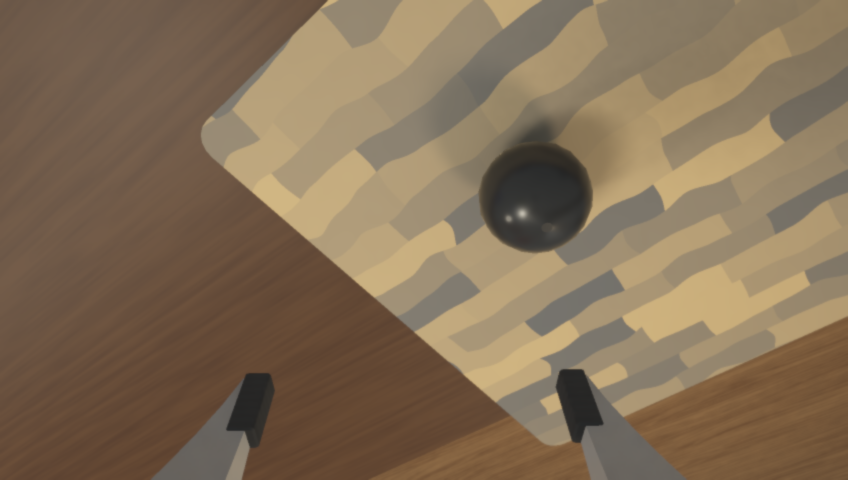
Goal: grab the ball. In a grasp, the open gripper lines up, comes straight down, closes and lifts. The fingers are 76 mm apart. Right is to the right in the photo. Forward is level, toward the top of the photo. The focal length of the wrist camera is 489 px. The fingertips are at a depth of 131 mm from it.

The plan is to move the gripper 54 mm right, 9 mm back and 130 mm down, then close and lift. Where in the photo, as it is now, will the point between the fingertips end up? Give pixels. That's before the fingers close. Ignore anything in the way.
[523, 183]

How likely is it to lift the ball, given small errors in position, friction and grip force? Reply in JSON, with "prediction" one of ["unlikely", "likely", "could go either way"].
{"prediction": "likely"}
